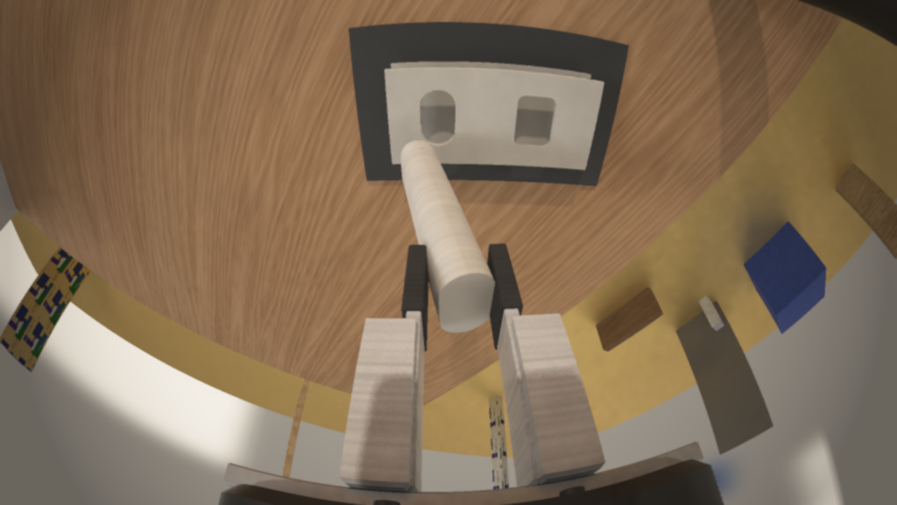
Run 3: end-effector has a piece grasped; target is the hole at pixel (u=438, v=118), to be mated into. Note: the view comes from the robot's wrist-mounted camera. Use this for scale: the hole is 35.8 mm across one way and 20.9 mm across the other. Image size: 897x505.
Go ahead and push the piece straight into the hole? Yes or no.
No. Swing the piece's back end 13.9 deg left, pivoting on its tip. Move the piece 8 mm right and 28 mm towards the camera. Then push it straight in.
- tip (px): [418, 166]
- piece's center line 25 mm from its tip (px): [425, 187]
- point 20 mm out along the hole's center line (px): [436, 129]
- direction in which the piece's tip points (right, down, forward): [-0.24, -0.67, 0.70]
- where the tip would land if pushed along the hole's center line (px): [419, 157]
